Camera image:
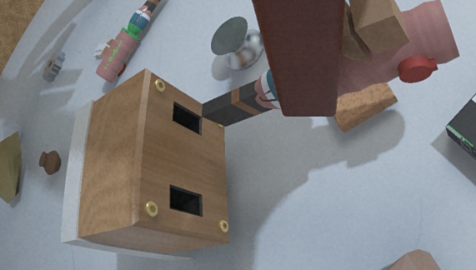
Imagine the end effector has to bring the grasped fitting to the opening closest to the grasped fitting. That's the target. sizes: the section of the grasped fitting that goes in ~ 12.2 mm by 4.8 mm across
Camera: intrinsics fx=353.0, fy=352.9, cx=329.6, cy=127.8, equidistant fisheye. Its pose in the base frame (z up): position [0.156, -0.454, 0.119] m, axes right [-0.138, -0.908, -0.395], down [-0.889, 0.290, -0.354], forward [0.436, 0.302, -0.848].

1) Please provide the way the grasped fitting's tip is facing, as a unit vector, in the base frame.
[0.05, 1.00, -0.08]
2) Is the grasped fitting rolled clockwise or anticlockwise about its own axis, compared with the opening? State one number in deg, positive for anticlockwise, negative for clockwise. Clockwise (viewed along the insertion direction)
3
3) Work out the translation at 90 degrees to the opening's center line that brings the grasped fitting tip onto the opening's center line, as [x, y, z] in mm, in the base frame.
[0.1, 0.0, 4.2]
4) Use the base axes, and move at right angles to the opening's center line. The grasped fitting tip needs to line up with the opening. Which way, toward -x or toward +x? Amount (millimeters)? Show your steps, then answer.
Move toward the bottom of the picture ≈ -2.7 mm, along [-0.79, -0.01, -0.61]
Move away from the viewer ≈ -3.3 mm, along [0.61, 0.01, -0.79]
x: -2.7 × -0.79 + -3.3 × 0.61 = 0.1 mm
=> 0.1 mm +x
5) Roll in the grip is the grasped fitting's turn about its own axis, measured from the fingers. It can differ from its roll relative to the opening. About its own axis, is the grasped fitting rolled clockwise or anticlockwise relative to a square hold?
anticlockwise
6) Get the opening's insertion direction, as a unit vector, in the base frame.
[-0.01, 1.00, 0.00]
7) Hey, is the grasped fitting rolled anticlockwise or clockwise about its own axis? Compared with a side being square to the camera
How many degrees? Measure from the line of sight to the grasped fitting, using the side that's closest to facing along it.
33° clockwise
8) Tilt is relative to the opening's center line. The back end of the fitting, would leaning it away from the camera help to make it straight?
Yes
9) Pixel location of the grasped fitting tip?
(213, 115)
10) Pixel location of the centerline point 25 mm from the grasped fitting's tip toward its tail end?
(269, 93)
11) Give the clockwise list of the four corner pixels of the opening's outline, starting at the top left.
(175, 103), (200, 118), (200, 133), (173, 119)
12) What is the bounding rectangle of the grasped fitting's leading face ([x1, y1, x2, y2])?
[201, 104, 224, 126]
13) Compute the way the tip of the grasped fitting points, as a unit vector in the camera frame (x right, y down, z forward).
[-0.88, 0.27, 0.39]
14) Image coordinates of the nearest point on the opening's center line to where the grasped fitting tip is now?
(205, 110)
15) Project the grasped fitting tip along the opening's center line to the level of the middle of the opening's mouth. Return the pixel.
(195, 123)
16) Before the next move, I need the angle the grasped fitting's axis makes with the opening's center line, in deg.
6
